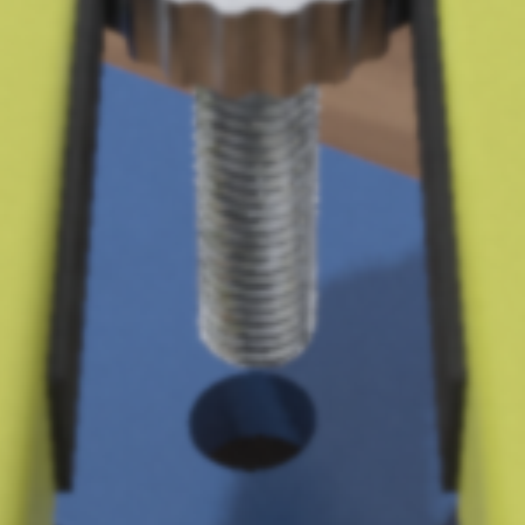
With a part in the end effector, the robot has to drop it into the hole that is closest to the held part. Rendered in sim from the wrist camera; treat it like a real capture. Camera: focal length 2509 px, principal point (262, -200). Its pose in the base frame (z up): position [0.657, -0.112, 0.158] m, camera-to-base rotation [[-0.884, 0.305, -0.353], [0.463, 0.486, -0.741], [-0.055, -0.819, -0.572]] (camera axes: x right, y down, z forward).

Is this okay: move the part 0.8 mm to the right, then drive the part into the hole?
No. That move goes the wrong way. Tilt the part's rear end 3° to the left and 4° away from the viewer, pivoting on its bottom. Shift the part 0.8 mm to the left. Then push it straight in.
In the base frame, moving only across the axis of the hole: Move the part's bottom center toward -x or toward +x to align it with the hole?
+x
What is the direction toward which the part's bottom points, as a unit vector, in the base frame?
[0.02, -0.08, -1.00]
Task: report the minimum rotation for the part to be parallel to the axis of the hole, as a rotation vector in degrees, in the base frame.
[5, 1, 0]
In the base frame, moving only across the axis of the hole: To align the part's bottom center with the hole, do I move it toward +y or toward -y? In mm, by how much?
-y, 0.2 mm
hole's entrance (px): (252, 420)
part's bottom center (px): (257, 326)
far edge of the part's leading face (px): (253, 283)
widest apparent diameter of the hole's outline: 129 px
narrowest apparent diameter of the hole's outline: 99 px
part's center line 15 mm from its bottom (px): (256, 174)
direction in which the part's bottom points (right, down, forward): [0.00, 0.78, 0.62]
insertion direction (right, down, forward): [0.05, 0.82, 0.57]
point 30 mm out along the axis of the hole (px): (225, 97)
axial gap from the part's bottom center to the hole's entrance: 9.1 mm
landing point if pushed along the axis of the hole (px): (264, 417)
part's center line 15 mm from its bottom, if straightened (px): (244, 163)
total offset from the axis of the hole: 0.9 mm
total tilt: 5°
